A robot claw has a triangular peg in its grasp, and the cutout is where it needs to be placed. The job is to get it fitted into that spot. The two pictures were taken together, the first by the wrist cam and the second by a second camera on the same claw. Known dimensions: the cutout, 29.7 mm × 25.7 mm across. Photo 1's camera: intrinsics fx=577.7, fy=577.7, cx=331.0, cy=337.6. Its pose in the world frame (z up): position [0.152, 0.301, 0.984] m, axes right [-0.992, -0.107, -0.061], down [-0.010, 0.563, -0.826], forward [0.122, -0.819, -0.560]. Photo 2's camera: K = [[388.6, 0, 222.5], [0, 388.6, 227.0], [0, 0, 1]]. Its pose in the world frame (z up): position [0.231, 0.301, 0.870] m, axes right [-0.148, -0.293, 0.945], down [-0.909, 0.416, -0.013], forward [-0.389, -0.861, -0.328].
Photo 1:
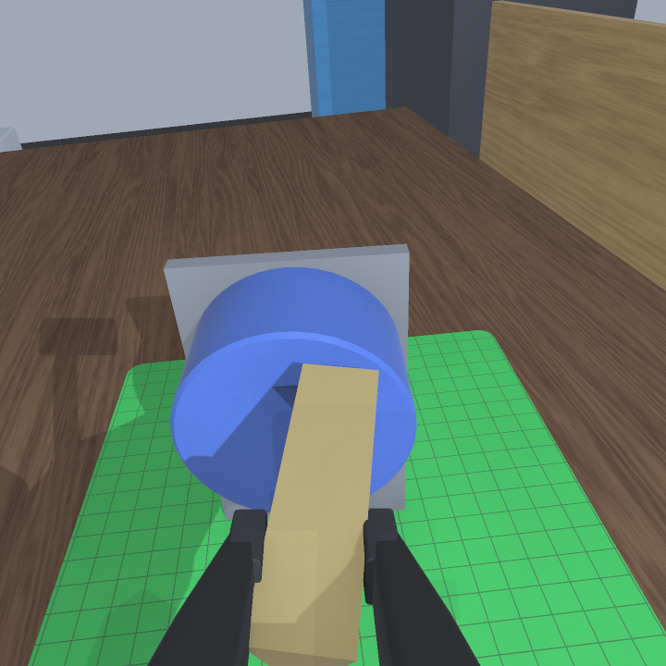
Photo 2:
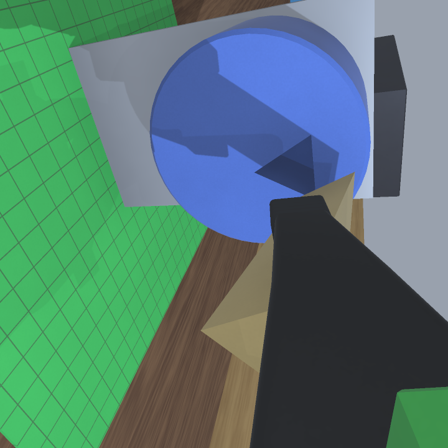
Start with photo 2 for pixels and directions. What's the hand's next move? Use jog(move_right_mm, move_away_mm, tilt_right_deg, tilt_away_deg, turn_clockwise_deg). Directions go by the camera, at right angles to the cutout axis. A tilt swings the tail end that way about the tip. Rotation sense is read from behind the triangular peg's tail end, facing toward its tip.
jog(-18.5, -6.1, 9, 7, -5)
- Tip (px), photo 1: (340, 382)
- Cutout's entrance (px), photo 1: (314, 402)
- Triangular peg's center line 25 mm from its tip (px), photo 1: (332, 439)
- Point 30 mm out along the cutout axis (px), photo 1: (314, 461)
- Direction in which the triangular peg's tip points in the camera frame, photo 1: [0.11, -0.66, 0.75]
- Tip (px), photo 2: (333, 201)
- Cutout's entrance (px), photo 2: (293, 170)
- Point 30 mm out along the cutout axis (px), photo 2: (282, 204)
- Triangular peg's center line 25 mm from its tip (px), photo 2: (321, 225)
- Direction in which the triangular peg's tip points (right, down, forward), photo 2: [0.41, -0.40, 0.82]
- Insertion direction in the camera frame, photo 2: [0.27, -0.53, 0.80]
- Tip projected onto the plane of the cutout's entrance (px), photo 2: (334, 189)
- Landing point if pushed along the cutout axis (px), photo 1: (339, 364)
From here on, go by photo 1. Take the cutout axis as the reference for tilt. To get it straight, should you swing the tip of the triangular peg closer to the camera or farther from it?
farther
